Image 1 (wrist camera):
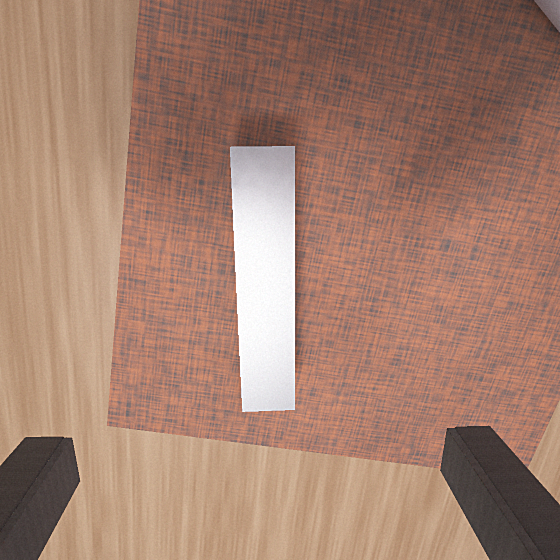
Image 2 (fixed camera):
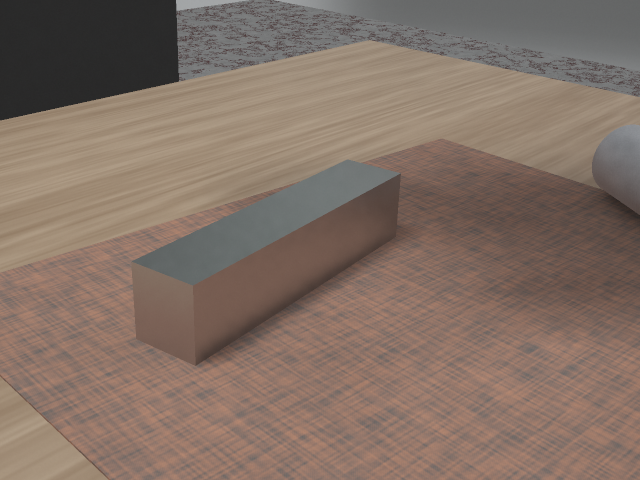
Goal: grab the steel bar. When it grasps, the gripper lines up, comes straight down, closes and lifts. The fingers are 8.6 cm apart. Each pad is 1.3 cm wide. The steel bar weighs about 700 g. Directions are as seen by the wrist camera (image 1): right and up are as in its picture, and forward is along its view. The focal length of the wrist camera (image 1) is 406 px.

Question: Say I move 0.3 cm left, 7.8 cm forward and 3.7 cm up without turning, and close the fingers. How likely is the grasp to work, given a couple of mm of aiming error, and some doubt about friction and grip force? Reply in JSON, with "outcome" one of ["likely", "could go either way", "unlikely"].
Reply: {"outcome": "unlikely"}
